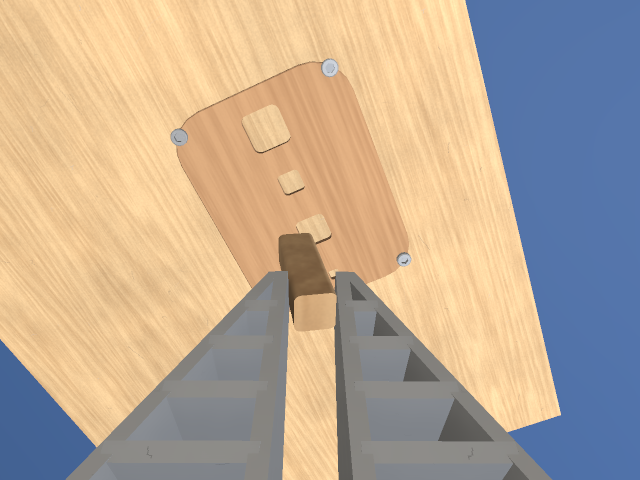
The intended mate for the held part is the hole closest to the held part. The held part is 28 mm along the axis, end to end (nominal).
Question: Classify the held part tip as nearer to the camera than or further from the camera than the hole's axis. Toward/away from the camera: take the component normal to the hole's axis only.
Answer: Nearer
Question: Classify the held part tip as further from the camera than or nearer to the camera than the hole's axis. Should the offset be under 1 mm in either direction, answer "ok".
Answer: Nearer
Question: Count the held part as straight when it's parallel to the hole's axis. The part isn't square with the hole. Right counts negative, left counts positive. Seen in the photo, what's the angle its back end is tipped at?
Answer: -8°
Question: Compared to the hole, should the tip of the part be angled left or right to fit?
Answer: Right.
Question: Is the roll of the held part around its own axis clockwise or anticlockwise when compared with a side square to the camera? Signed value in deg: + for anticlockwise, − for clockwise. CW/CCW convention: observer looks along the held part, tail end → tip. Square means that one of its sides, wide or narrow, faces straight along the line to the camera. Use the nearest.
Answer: -15
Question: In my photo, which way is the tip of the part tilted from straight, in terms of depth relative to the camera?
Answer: Toward the camera
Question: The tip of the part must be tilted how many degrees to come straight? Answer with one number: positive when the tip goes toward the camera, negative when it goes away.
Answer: -2°
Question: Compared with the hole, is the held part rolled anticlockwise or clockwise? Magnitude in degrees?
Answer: Clockwise, 24°
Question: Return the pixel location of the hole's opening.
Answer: (291, 182)
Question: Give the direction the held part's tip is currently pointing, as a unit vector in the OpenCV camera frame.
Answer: [-0.18, -0.44, 0.88]
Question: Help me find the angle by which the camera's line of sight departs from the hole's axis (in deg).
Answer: 17°
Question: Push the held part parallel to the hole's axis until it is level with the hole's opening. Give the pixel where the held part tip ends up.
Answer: (294, 172)
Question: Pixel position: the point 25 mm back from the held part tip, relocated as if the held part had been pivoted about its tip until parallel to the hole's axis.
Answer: (296, 300)
